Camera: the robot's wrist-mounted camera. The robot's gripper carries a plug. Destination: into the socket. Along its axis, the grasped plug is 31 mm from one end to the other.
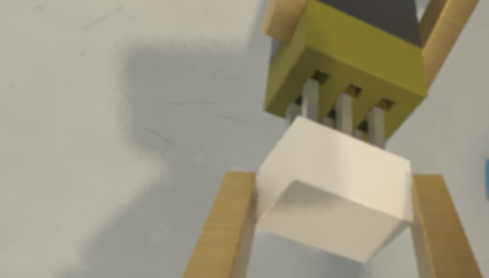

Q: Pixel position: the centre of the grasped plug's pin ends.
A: (334, 109)
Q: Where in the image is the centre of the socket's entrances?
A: (344, 104)
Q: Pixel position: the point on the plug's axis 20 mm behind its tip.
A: (333, 180)
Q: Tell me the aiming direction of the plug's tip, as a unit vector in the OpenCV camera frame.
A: [0.03, -0.76, 0.65]
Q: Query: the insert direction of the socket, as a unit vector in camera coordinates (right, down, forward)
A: [0.03, -0.76, 0.65]
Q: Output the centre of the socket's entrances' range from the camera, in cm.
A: 13.4 cm
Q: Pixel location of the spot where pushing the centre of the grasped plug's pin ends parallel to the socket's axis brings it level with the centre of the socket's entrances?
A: (334, 106)
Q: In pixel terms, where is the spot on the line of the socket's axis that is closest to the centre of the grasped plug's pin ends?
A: (344, 108)
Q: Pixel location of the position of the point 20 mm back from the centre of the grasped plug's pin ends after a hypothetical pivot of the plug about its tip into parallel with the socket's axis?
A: (333, 180)
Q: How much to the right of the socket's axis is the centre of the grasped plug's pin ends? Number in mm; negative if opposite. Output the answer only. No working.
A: -2
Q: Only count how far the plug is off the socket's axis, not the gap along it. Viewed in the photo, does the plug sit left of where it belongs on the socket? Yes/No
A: Yes
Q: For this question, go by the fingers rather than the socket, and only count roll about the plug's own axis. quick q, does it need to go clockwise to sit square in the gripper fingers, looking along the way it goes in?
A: no
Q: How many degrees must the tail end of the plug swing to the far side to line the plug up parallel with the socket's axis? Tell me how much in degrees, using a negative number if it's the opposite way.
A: 0
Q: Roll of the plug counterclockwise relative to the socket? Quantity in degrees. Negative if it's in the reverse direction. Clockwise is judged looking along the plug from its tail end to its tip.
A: -2
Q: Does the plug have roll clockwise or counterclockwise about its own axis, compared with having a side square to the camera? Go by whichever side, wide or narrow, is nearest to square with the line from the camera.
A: clockwise
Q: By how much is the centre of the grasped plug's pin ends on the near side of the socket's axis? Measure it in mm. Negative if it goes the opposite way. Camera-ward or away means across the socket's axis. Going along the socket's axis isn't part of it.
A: 0
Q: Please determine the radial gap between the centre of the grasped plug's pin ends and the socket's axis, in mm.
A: 2
